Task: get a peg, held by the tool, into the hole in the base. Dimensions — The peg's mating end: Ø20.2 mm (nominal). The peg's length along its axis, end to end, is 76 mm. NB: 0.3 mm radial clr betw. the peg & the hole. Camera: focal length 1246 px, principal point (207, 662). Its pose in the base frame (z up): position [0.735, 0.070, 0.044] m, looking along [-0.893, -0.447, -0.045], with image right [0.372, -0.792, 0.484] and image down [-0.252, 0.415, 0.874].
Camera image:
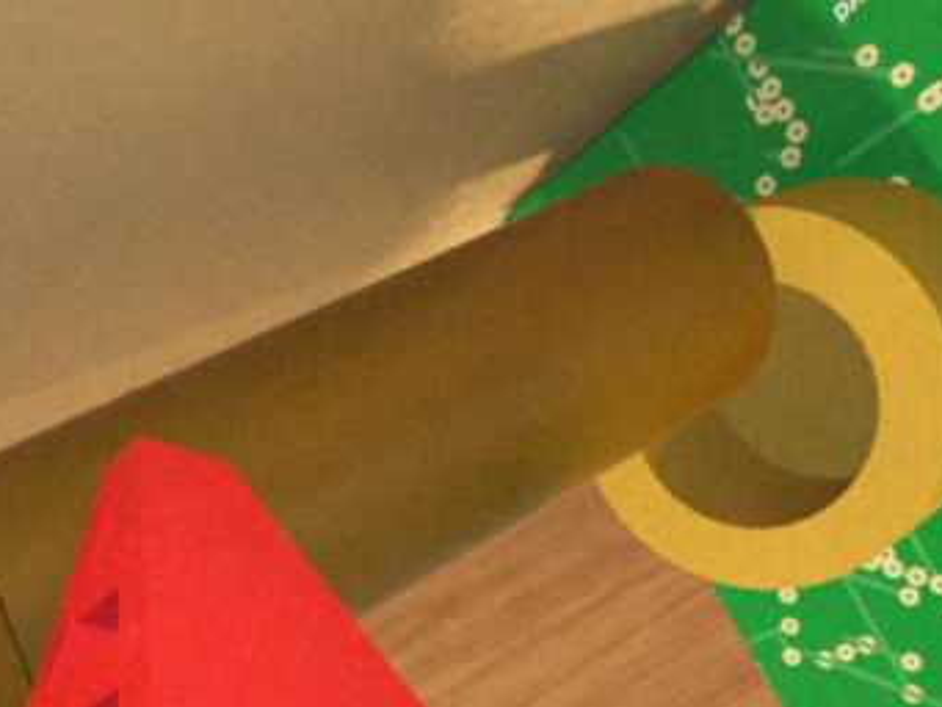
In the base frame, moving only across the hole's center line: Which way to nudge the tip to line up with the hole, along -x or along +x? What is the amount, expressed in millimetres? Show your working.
Move toward the bottom of the picture ≈ 11.4 mm, along [-0.13, 0.02, 0.99]
Move to the far side ≈ -0.7 mm, along [-0.98, 0.17, -0.13]
x: 11.4 × -0.13 + -0.7 × -0.98 = -0.8 mm
=> 0.8 mm -x
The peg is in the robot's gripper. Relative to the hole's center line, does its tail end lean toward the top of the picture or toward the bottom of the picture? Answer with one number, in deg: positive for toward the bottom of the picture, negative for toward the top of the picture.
+4
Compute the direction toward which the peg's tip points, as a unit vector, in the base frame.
[0.03, -1.00, -0.04]
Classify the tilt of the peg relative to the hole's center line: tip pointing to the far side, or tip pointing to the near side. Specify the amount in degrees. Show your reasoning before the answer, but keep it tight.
If it were straight, the peg would be seen about 29° from end-on
It's seen about 40° from end-on
Its tail end leans 40 - 29 = 11° to the far side, so its tip points to the near side
=> 11° to the near side
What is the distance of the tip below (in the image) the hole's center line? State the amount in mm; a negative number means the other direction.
-11.4
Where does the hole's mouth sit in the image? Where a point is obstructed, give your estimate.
(746, 408)
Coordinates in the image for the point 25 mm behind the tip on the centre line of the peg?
(444, 406)
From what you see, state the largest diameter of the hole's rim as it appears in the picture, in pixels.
252
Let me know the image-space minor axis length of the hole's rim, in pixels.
245
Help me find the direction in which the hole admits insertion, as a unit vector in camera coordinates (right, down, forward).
[0.72, -0.37, 0.59]
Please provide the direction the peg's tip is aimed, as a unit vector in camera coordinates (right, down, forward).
[0.79, -0.45, 0.42]
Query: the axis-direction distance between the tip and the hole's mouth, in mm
3.8
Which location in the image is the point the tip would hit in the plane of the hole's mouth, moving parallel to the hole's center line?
(685, 284)
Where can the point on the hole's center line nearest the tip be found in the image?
(724, 420)
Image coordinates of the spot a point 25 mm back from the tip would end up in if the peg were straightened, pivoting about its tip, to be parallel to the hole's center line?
(480, 362)
